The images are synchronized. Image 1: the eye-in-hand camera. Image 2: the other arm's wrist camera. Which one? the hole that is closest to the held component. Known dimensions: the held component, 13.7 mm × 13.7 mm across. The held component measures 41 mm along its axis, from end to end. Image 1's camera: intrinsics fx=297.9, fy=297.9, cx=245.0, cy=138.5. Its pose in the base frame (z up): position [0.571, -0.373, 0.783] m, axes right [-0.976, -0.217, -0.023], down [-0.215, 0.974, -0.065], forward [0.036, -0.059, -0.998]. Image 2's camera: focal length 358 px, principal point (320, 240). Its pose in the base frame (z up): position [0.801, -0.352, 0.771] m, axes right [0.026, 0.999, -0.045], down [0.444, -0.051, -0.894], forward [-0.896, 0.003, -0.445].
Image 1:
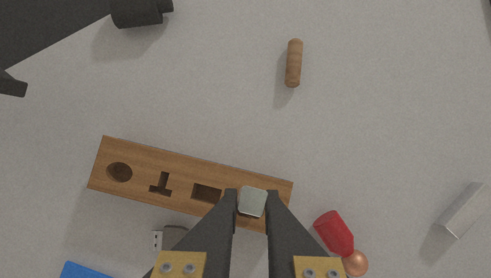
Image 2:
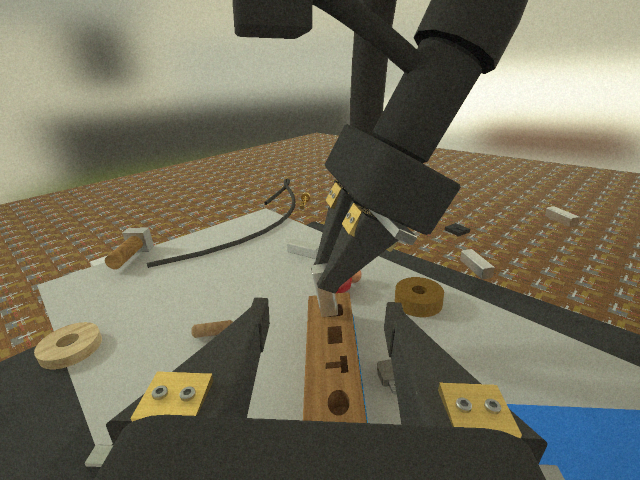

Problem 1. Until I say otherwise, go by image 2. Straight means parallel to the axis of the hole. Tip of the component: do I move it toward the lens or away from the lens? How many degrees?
Away from the lens, 3°
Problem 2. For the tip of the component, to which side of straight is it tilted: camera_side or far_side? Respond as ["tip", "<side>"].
["tip", "camera_side"]
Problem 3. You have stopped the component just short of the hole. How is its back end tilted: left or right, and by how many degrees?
Left, 4°
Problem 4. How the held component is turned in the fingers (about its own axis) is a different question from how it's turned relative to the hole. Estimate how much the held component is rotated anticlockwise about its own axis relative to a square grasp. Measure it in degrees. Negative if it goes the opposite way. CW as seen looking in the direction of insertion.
-12
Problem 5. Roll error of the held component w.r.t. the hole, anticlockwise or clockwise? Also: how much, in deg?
0°
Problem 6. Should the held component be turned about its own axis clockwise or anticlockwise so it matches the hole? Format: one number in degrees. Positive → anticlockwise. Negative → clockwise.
0
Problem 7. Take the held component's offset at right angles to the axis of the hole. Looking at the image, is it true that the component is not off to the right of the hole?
Yes
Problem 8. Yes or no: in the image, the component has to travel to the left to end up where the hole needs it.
No
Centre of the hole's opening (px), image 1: (250, 205)
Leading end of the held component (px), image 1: (247, 200)
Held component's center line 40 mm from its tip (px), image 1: (252, 201)
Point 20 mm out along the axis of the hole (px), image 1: (250, 208)
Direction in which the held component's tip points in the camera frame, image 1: [-0.05, 0.19, 0.98]
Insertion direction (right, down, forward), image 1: [0.01, 0.13, 0.99]
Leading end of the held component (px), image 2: (329, 311)
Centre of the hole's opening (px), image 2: (333, 310)
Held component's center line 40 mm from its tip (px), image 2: (320, 268)
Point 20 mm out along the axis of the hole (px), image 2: (330, 289)
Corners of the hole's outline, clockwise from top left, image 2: (323, 305), (342, 303), (343, 315), (323, 317)
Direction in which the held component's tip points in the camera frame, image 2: [0.18, 0.90, 0.40]
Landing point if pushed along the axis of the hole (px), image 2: (329, 312)
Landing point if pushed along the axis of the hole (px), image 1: (247, 200)
